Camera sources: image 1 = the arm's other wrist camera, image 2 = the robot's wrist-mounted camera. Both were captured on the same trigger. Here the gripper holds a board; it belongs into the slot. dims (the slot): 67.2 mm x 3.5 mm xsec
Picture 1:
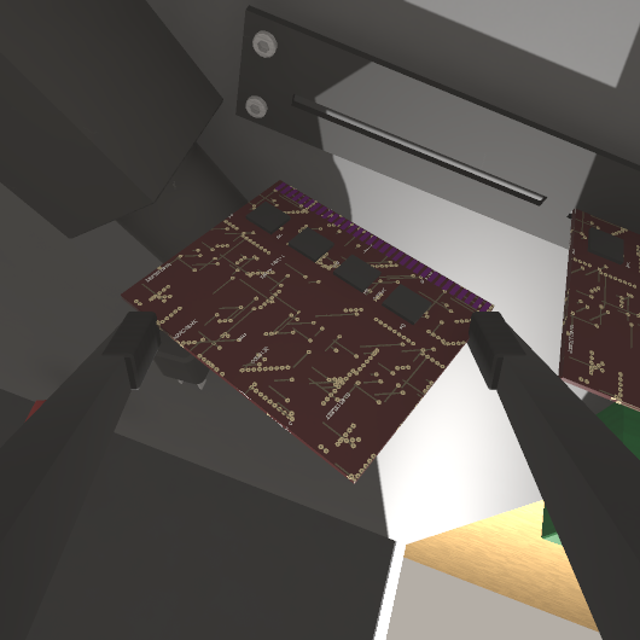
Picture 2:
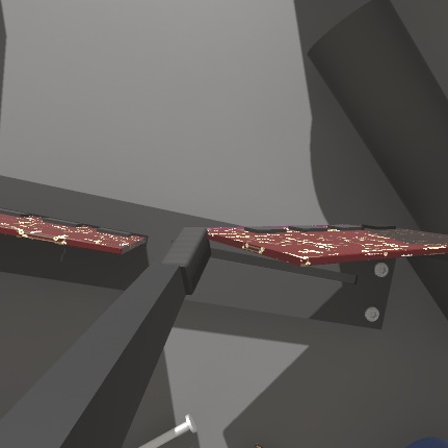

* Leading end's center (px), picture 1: [378, 239]
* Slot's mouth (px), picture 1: [418, 151]
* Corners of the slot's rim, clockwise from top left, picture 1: [293, 93], [547, 197], [539, 206], [291, 105]
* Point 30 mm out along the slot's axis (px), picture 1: [390, 238]
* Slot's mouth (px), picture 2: [269, 264]
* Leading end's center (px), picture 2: [291, 228]
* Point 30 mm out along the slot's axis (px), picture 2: [285, 274]
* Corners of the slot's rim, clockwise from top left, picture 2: [171, 240], [358, 275], [356, 284], [169, 250]
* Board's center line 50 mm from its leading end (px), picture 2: [410, 249]
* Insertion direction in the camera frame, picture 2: [-0.31, -0.05, 0.95]
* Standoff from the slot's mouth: 19.3 mm
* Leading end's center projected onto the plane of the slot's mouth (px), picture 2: [280, 226]
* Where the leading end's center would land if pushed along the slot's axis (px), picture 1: [395, 187]
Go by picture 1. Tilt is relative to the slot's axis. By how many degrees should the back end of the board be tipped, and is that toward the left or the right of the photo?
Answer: 22°, toward the right.
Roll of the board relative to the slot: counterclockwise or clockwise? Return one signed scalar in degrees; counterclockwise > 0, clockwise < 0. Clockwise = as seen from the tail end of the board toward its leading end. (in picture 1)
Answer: 12
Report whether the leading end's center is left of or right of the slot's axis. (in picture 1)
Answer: Left
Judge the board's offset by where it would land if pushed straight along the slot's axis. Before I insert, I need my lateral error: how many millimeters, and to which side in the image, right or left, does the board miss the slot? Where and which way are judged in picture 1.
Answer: 2.6 mm, left
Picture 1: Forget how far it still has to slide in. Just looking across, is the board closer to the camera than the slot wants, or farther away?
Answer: farther away
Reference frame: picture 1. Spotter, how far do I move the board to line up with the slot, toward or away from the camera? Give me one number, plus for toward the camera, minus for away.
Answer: +13.5 mm
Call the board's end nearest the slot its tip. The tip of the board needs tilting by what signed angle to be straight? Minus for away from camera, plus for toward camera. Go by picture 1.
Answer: +3°
